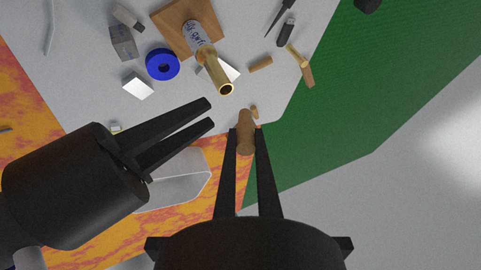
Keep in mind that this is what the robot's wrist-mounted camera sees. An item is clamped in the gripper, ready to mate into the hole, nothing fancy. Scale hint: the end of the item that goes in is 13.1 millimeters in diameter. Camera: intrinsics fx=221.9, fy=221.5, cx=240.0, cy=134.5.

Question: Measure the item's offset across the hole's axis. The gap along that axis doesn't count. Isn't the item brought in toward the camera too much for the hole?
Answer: Yes
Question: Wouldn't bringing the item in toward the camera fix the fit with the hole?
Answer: No
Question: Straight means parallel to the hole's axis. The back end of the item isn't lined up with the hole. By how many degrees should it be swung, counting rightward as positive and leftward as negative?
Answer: +17°
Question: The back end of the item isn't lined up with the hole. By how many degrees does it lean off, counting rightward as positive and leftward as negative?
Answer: -17°
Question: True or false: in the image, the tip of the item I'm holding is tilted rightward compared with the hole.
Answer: True
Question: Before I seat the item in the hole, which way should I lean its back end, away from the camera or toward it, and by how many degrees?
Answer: Away from the camera, by 22 degrees.
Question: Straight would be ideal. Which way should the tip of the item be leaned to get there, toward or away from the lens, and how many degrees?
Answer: Toward the lens, 22°
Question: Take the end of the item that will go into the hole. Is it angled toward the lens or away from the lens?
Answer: Away from the lens
